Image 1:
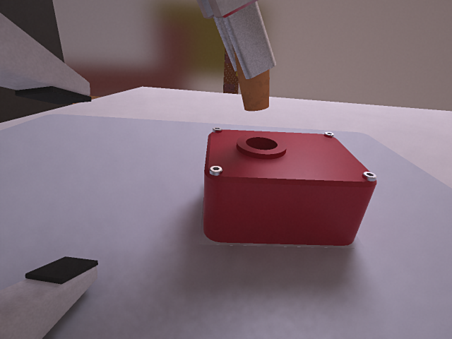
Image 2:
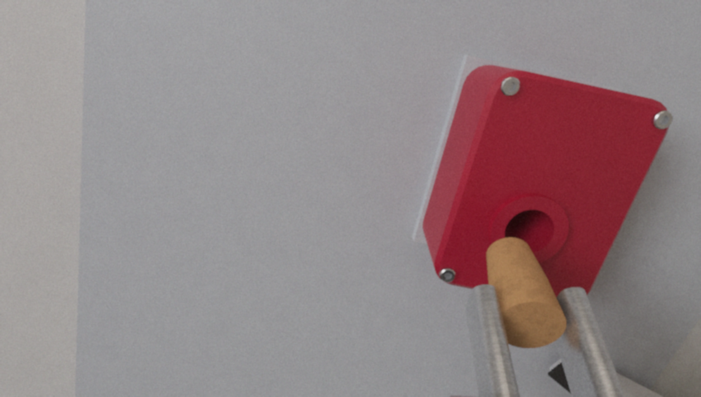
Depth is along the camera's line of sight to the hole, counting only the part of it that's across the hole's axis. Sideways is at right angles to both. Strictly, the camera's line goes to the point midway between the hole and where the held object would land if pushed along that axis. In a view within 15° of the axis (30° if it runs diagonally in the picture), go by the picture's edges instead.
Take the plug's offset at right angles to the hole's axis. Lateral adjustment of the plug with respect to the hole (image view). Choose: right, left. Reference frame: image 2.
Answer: Right
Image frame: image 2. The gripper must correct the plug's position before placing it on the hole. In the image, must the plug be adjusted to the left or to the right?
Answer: To the right
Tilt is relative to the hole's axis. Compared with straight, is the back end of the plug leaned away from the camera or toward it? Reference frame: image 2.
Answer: Away from the camera
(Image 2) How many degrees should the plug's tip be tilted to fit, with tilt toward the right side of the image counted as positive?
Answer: -10.8°
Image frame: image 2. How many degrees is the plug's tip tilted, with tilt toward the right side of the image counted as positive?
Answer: 10.8°
